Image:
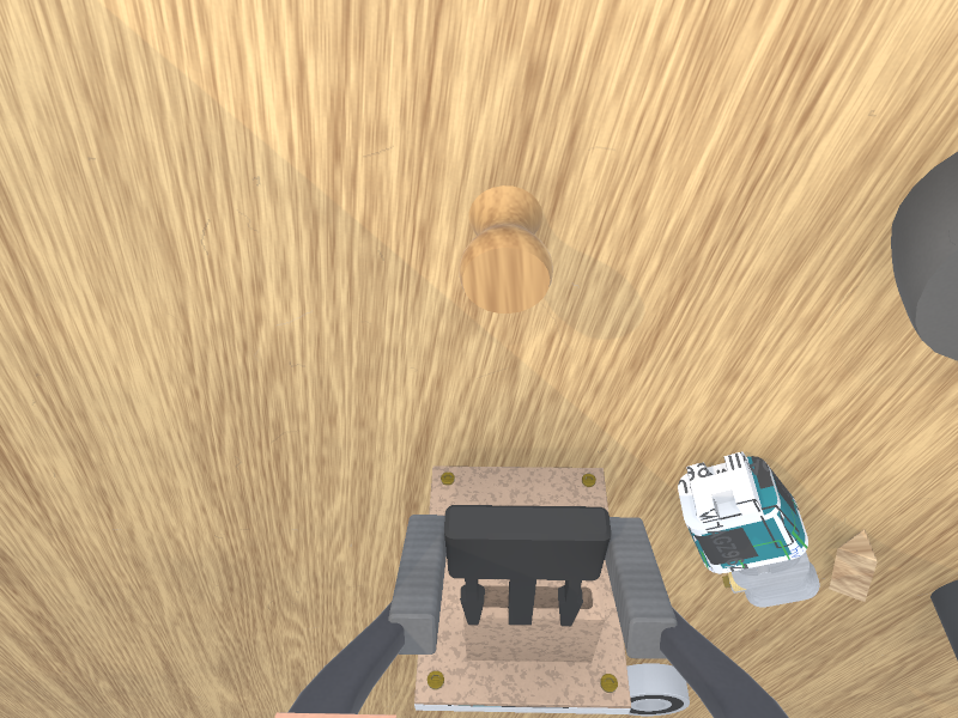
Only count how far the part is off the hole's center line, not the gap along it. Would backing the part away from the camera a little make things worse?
No

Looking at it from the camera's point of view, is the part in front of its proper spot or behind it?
front

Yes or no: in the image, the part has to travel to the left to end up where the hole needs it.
No

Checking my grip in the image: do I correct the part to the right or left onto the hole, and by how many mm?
Right, 3.0 mm
